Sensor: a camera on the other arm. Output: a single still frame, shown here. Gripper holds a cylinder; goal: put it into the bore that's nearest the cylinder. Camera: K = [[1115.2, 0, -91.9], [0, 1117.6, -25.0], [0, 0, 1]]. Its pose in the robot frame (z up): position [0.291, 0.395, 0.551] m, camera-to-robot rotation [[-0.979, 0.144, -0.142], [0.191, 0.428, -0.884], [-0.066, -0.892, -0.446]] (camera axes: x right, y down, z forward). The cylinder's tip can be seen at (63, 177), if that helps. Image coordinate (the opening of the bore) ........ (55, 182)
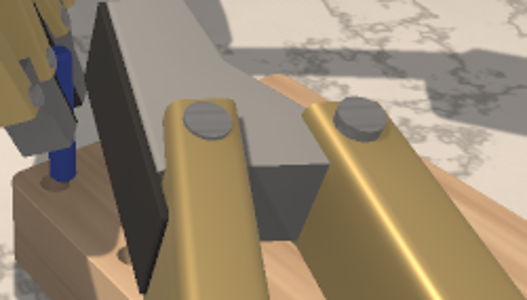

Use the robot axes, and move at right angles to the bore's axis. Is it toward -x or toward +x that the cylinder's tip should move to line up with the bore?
+x
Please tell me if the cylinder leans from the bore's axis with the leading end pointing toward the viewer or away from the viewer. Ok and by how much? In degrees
Away, 0.4 degrees
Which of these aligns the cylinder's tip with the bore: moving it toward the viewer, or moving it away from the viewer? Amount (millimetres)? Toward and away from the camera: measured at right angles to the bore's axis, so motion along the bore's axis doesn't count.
Toward, 2 mm
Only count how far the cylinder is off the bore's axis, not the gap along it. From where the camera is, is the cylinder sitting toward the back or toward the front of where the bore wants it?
back
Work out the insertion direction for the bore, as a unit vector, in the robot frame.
[0.00, 0.00, -1.00]
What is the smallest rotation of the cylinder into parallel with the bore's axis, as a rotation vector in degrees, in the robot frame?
[0, -2, 0]
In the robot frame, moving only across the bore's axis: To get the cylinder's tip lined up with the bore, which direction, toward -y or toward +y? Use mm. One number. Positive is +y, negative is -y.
1
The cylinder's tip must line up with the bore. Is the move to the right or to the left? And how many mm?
Left, 2 mm
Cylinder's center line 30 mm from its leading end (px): (58, 71)
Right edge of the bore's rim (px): (68, 183)
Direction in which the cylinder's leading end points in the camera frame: [0.10, 0.89, 0.45]
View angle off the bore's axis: 52.8 degrees
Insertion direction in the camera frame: [0.07, 0.89, 0.45]
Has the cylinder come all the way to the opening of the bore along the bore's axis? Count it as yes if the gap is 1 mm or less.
Yes
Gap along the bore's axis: 0 mm
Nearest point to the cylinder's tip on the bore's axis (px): (55, 181)
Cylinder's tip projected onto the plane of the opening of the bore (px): (63, 178)
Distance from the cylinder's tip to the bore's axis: 3 mm
